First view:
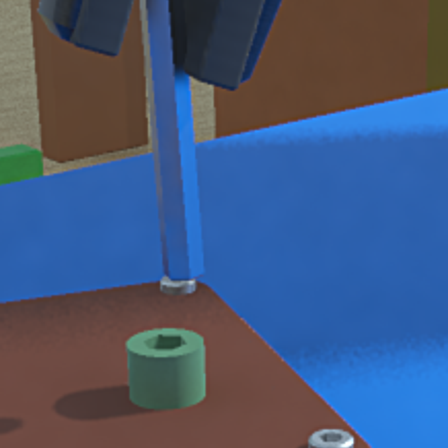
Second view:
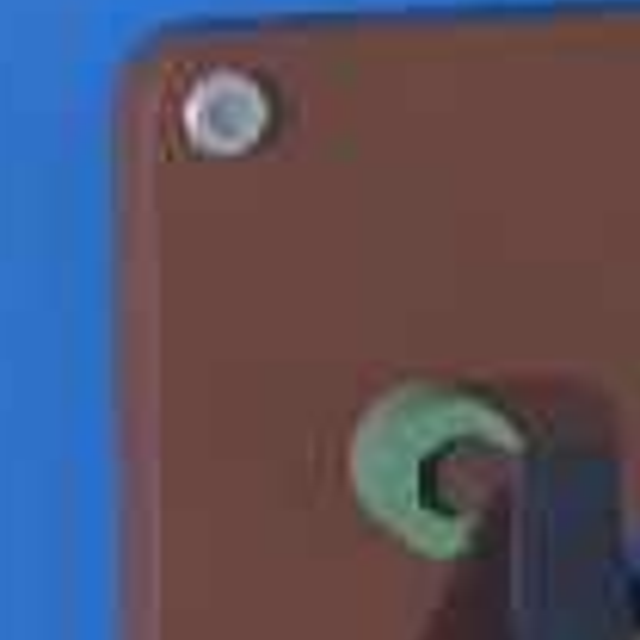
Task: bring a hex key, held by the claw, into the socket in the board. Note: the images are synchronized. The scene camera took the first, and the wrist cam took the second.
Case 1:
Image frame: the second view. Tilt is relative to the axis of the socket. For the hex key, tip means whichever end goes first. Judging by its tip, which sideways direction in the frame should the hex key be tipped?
Right
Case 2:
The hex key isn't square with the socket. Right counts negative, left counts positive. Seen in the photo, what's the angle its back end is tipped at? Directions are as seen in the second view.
-2.3°
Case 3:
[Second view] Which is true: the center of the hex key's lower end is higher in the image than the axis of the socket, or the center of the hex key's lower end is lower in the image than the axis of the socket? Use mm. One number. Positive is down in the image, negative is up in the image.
-2.9
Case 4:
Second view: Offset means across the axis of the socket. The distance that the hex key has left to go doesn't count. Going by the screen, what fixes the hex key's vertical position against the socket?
Bring it lower
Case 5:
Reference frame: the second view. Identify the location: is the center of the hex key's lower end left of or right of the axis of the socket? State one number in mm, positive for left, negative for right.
+2.2
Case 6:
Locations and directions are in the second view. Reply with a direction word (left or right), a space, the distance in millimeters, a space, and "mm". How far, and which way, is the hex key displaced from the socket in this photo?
left 2.2 mm
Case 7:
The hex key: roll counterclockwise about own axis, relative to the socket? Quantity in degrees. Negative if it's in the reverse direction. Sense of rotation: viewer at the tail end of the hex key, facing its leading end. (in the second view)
+0.6
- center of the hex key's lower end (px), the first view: [184, 275]
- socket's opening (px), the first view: [165, 342]
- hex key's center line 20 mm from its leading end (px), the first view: [171, 122]
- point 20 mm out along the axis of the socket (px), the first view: [158, 196]
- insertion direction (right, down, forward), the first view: [0.03, 0.89, 0.45]
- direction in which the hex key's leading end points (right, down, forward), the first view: [0.07, 0.88, 0.46]
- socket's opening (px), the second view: [455, 479]
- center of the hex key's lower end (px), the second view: [471, 471]
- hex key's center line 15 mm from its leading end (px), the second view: [561, 526]
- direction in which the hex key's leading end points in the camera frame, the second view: [-0.37, 0.04, 0.93]
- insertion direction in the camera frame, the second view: [-0.34, 0.04, 0.94]
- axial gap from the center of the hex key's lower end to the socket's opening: 10.0 mm
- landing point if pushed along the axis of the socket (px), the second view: [424, 438]
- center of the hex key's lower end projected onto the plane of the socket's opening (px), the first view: [187, 347]
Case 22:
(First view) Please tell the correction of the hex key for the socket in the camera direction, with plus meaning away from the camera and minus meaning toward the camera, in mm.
+2.2 mm
